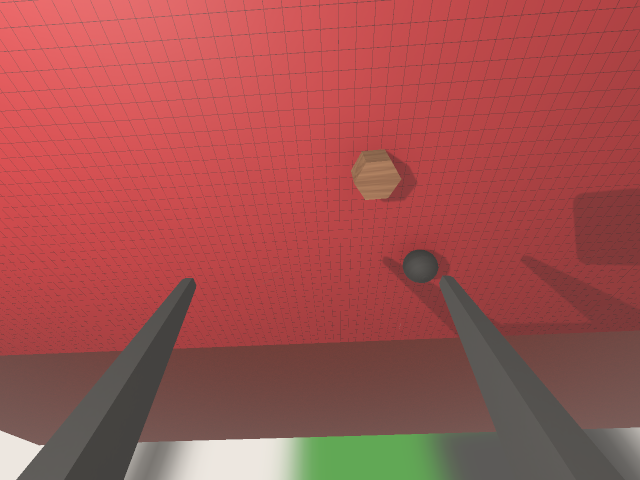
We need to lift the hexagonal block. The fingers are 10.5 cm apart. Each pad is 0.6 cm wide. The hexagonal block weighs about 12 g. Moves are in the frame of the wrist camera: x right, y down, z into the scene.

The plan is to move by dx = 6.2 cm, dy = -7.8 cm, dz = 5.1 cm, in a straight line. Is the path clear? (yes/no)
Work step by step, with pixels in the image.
Path of the gripper's tip: (318, 280) to (417, 142)
Height above the table: 13.1 cm to 4.3 cm
Nothing is in the way.
Answer: yes
